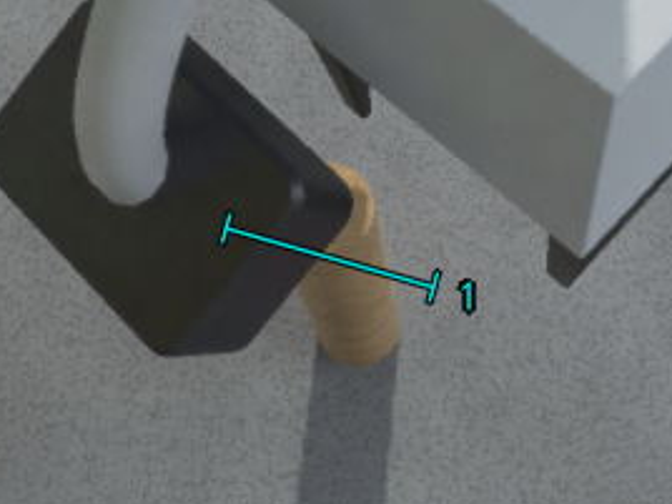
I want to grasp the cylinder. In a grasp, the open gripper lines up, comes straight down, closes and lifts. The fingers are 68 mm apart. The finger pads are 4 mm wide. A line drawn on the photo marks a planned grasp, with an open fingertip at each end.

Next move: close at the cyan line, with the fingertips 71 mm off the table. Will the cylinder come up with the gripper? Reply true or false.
true
